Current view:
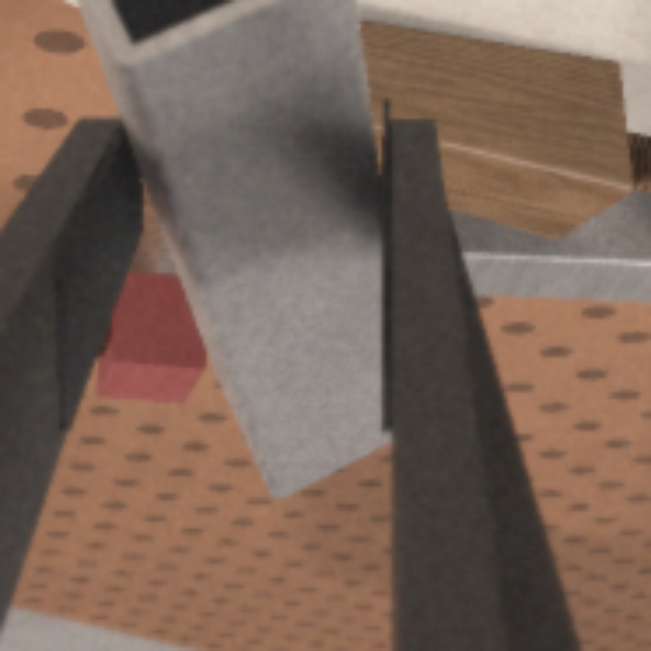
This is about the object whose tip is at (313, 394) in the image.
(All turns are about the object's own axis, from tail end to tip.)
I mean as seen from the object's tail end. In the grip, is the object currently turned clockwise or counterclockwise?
Counterclockwise
